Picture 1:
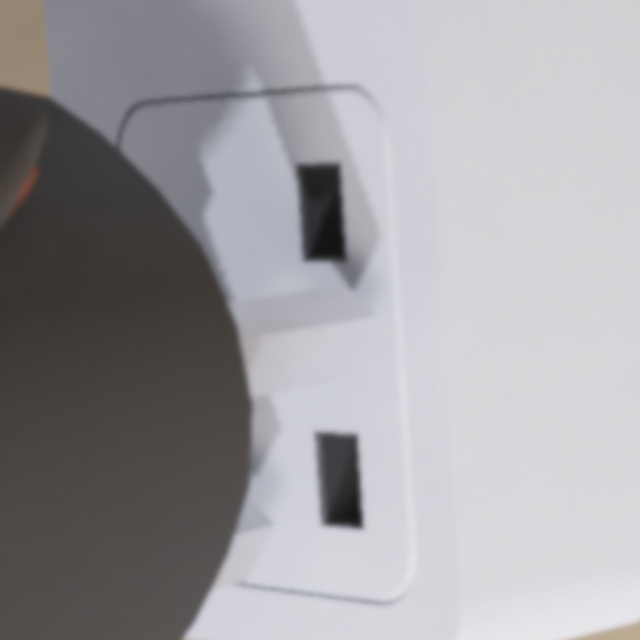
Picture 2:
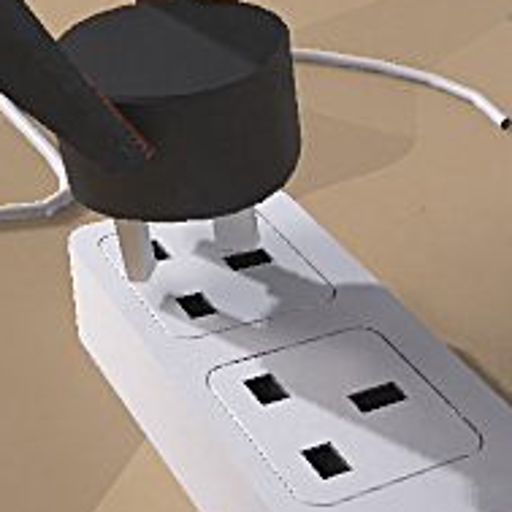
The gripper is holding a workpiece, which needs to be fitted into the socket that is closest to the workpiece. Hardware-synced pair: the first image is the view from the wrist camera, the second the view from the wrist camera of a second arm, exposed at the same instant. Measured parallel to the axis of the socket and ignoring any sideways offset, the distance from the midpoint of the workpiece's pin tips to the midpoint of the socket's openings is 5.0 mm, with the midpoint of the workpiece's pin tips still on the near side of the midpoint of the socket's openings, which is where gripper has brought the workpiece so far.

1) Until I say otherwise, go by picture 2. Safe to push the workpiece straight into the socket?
Not yet. Swing the workpiece's tail end 8° right, pivoting on its leading end. Twist it 39° counterclockwise, as seen from its tail end. Shift the workpiece 3 mm right. Then slide it straight in.
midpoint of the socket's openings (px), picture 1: (258, 345)
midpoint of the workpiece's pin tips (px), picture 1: (226, 363)
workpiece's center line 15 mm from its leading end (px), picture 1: (77, 389)
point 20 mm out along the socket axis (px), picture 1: (43, 365)
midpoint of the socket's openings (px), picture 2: (216, 267)
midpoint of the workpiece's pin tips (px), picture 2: (203, 246)
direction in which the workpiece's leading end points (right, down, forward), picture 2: [0.05, 0.75, 0.66]
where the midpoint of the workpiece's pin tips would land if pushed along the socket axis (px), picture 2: (203, 267)
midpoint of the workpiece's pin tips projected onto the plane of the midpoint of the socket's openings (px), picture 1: (276, 358)
